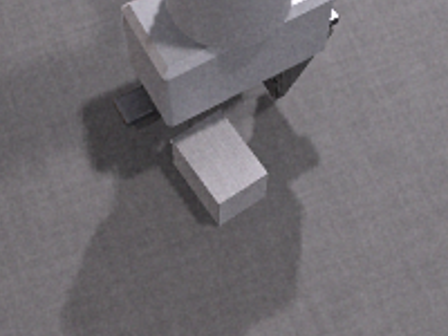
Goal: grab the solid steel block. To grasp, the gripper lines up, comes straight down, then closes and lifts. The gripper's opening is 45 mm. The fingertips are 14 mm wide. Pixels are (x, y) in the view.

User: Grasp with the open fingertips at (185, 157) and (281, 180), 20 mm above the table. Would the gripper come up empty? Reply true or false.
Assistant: true
